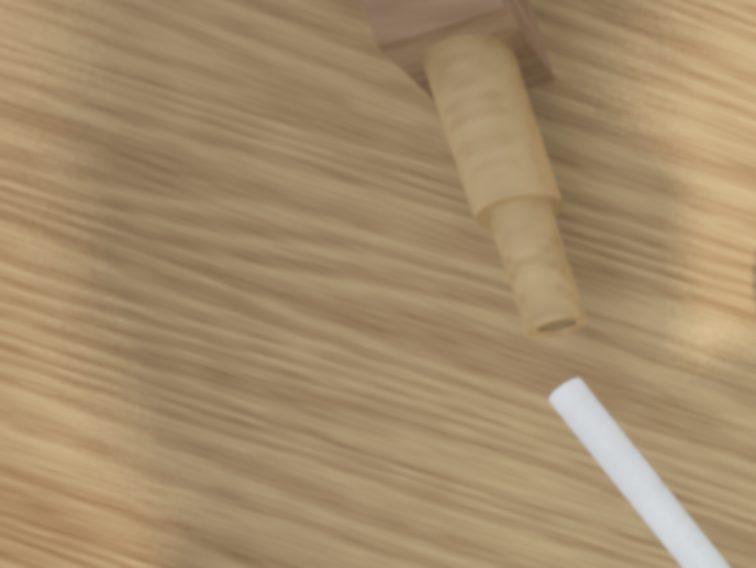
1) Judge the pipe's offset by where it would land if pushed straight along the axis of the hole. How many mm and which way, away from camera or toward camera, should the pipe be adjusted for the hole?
7 mm away from the camera.
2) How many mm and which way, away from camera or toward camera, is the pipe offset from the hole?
7 mm toward the camera.
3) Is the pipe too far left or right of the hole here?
left
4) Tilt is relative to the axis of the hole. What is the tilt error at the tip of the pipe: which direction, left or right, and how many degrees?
Left, 20.1°
